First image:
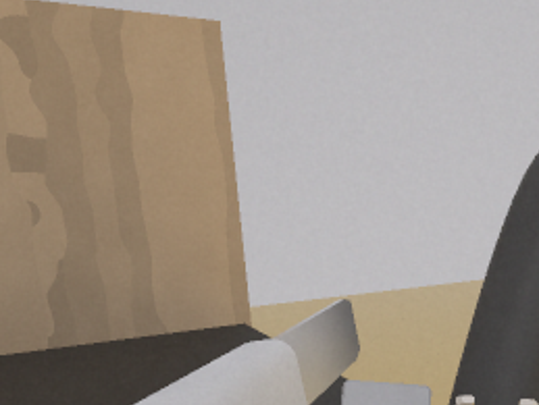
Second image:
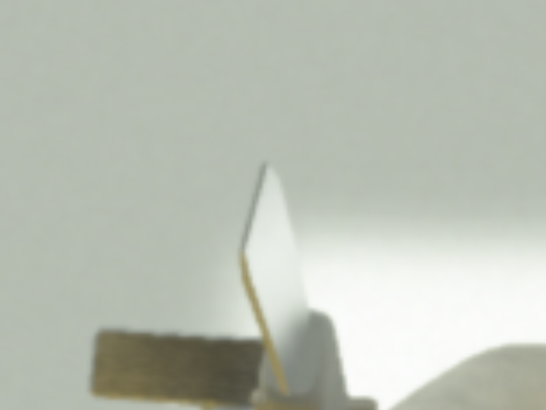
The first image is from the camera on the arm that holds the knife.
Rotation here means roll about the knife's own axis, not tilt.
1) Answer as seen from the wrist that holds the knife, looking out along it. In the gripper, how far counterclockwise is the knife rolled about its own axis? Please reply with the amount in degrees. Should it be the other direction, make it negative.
8

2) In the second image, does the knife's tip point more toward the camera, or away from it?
Toward

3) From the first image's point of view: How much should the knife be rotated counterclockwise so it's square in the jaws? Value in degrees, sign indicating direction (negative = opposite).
-8
